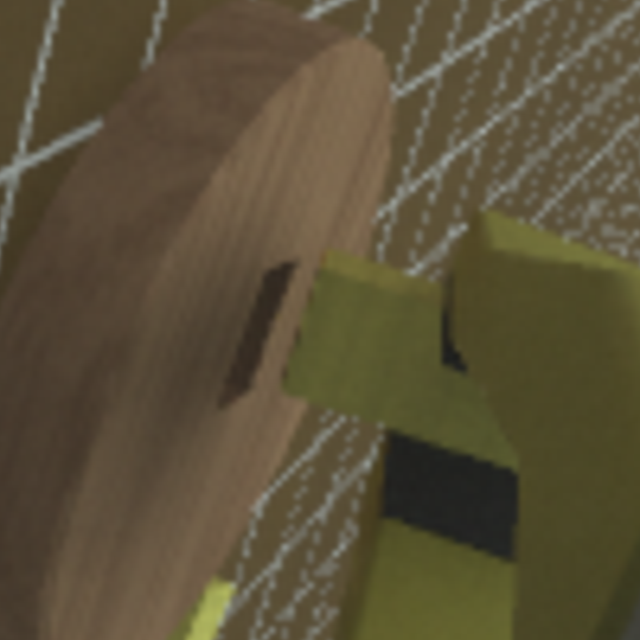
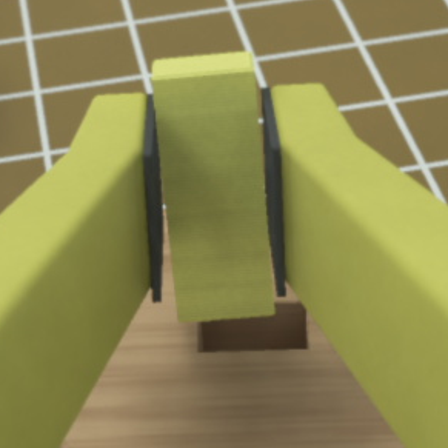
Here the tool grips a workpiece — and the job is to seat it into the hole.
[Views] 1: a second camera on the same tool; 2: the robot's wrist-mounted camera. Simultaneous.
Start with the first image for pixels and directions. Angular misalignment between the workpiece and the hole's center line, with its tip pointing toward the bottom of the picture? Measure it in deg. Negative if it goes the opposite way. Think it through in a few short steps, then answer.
Tip at (301, 317)
10 mm back along its center line: (402, 351)
If it were straight, that would be at (396, 361)
The difference has a component of 11.2 px toward the top of the picture
At about 10.66 px/mm, that's 11.2 / 10.66 = 1.1 mm
Its back end leans asin(1.1 / 10) = 6° that way, so its tip points toward the bottom of the picture
Final answer: 6
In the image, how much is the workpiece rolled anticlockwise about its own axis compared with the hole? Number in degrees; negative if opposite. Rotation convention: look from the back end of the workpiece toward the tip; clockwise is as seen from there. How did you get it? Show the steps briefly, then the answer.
Across its tip, its midline runs from (282, 374) to (321, 260)
Matched to the hole, that would run from (282, 375) to (321, 259)
So it's rolled about 2° anticlockwise
Final answer: 2
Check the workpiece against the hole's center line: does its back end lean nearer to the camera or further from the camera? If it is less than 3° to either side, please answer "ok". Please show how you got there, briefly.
If it were straight, the workpiece would be seen about 76° from end-on
It's seen about 90° from end-on
Its back end leans 90 - 76 = 14° further from the camera, so its tip points nearer to the camera
Final answer: further
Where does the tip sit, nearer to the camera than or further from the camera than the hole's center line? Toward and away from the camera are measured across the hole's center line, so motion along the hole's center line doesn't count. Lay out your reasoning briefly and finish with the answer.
The first image: tip at (301, 317), hole at (257, 334)
The second image: tip at (226, 307), hole at (252, 326)
Let g be the gap along the axis, d the offset away from the first image's camera, and s the offset downward in the first image
s ≈ -3.2 mm
In the first image it looks 3.1 mm out along the axis: 0.97 g + 0.25 d = 3.1
In the second image it looks 2.6 mm out along the axis: 0.75 g + 0.63 d - 0.21 s = 2.6
Solving: g = 3.5 mm, d = -1.1 mm
Final answer: nearer
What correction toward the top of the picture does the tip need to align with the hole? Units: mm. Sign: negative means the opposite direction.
-3.2
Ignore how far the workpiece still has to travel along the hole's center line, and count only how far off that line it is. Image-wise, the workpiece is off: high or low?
High
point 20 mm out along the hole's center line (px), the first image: (446, 421)
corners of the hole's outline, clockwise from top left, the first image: (265, 272), (298, 258), (249, 393), (214, 412)
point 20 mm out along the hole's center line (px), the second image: (245, 207)
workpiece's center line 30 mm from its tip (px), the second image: (205, 95)
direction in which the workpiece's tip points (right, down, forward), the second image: [0.11, 0.93, 0.35]
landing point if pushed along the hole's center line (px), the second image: (227, 327)
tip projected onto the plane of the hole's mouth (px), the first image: (268, 302)
